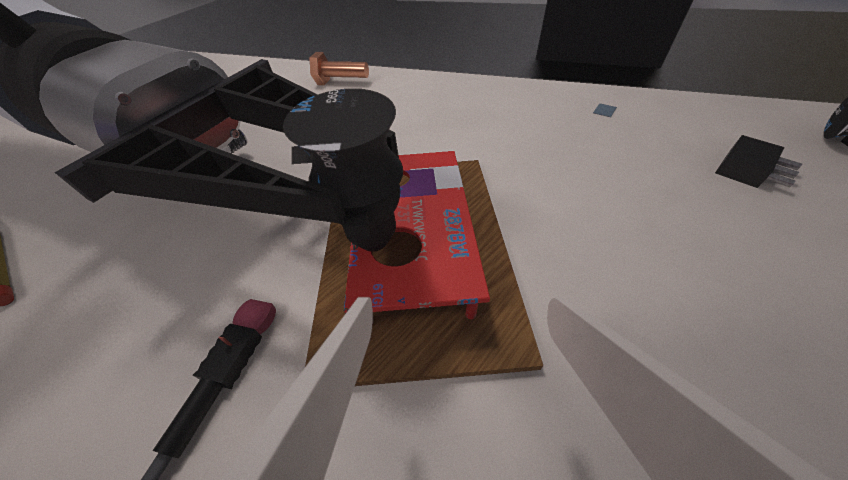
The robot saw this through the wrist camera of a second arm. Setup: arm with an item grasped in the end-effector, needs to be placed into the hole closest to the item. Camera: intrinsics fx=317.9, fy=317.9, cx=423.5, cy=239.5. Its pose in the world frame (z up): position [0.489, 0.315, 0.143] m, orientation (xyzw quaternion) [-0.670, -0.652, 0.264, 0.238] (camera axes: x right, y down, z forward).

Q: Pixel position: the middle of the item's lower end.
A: (374, 240)
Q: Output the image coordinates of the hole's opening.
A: (396, 245)
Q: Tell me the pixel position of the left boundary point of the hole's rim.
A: (371, 250)
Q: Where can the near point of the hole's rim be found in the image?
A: (401, 264)
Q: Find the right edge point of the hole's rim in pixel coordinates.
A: (421, 240)
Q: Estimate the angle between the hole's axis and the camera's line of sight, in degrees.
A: 41°
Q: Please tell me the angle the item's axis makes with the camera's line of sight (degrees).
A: 40°
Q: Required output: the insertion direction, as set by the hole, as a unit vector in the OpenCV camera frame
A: [0.04, 0.66, 0.75]
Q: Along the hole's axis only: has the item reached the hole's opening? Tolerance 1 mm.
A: Yes
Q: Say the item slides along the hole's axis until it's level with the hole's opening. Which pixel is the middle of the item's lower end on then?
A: (374, 241)
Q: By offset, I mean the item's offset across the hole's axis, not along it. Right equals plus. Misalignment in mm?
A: -9.9 mm
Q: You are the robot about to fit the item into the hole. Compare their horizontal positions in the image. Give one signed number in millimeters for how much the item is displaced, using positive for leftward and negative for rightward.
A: +9.9 mm
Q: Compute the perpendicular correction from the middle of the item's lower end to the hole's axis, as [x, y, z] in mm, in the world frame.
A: [3.3, 10.9, 0.0]
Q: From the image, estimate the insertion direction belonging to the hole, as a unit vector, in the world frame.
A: [0.00, 0.00, -1.00]
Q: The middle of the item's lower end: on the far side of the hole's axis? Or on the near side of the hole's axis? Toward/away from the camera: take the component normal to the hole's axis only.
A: Far side
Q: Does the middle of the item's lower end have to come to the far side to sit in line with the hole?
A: No
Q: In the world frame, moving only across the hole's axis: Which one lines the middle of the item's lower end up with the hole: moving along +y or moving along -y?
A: +y
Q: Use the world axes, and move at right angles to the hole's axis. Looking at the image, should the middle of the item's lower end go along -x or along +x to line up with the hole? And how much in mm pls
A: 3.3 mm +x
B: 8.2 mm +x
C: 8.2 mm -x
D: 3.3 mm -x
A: A
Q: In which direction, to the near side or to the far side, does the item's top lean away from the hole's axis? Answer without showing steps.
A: Near side
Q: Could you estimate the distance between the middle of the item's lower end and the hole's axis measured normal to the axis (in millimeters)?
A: 11.4 mm
